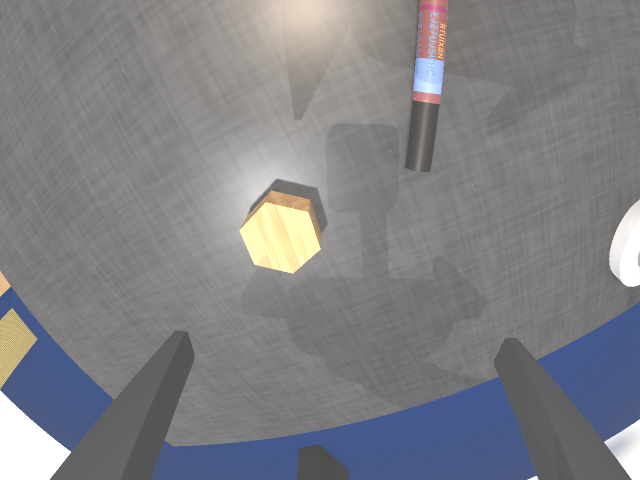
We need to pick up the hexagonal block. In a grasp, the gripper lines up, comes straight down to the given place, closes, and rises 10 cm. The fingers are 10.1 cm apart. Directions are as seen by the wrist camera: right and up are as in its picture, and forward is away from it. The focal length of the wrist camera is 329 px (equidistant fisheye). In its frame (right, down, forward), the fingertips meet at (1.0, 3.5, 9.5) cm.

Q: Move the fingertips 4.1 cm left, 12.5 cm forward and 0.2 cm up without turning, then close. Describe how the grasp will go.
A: The fingers miss it, and close on air.

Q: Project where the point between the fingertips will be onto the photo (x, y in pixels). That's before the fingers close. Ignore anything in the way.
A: (273, 288)
